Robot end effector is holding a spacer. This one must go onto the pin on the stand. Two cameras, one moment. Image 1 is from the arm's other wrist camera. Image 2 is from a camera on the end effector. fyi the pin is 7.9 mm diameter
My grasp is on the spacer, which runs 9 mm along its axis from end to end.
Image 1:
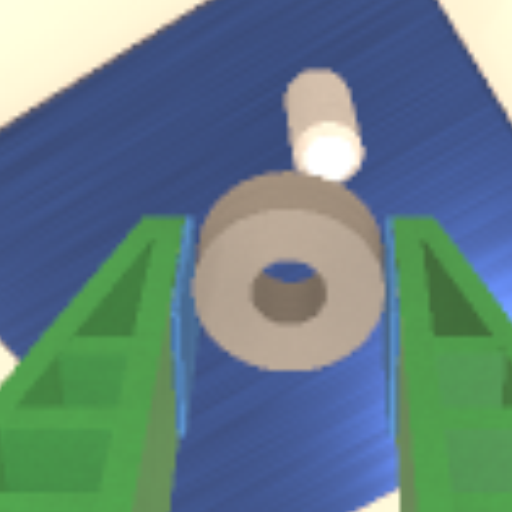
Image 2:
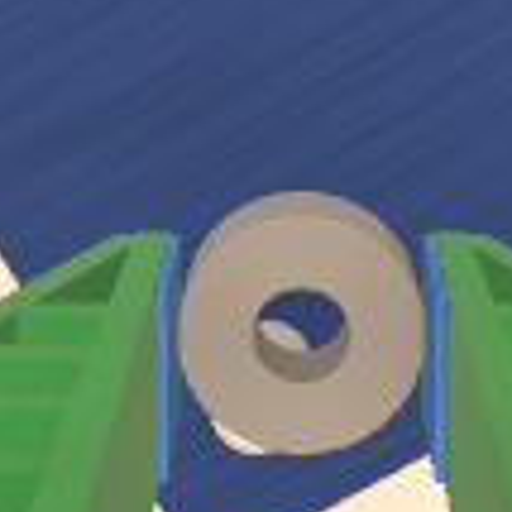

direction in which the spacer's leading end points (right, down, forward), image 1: [0.00, -0.51, 0.86]
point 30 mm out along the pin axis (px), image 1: [355, 297]
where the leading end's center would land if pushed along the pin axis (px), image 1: [289, 246]
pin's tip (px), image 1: [329, 158]
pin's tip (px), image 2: [252, 417]
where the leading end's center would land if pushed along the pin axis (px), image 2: [302, 301]
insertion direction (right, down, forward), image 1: [-0.08, -0.50, 0.86]
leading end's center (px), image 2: [301, 305]
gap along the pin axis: 1.3 mm

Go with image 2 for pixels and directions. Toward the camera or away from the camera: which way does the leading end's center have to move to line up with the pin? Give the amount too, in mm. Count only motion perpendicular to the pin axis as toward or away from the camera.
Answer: away, 12.0 mm

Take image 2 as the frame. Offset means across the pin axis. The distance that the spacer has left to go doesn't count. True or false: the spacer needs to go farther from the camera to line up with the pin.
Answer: True
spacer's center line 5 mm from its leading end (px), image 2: [301, 322]

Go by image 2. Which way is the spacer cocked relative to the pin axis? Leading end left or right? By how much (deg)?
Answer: left, 4°

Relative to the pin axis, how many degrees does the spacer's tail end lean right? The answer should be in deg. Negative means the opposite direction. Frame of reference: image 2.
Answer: 4
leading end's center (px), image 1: [290, 251]
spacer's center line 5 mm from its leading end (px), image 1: [289, 274]

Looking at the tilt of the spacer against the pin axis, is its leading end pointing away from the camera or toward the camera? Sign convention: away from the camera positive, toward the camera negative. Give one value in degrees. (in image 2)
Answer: 2

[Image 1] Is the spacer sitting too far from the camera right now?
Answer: Yes

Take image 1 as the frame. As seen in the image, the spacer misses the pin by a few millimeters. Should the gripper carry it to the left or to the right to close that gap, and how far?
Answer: To the right, 6.0 mm
